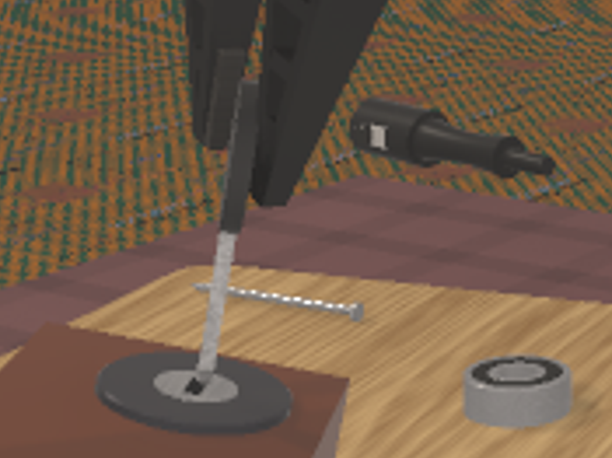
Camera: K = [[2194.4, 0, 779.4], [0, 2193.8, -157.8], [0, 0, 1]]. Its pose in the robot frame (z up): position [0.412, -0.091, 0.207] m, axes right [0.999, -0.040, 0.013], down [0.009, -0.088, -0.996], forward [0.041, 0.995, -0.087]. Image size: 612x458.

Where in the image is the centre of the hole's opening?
(196, 386)
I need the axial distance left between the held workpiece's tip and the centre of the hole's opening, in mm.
1
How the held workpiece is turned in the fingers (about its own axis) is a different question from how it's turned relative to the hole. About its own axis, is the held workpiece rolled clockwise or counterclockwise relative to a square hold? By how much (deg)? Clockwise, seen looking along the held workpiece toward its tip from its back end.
Unclear from this view: somewhere between 33° clockwise and 3° counterclockwise. A closer look or another angle would help.
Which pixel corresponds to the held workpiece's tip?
(203, 379)
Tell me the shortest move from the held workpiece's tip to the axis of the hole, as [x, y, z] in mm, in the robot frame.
[-0.7, -1.6, 0.1]
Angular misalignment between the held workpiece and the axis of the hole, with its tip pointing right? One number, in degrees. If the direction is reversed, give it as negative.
1
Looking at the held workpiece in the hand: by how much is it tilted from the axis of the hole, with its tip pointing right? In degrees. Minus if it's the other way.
1
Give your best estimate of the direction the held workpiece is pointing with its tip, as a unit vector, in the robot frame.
[-0.17, 0.05, -0.98]
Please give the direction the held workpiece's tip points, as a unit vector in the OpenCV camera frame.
[-0.19, 0.97, 0.13]
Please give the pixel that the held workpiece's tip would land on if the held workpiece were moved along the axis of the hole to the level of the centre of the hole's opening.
(203, 383)
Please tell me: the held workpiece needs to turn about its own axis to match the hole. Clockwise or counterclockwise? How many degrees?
Can't tell exactly from this view: somewhere between 30° clockwise and 6° counterclockwise. A closer look or another angle would help.
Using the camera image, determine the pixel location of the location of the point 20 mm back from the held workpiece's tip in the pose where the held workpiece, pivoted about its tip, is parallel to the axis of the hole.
(227, 256)
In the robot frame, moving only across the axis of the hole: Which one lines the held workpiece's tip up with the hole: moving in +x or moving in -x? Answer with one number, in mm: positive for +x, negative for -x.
-1
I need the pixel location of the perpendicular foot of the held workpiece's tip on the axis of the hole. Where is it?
(197, 382)
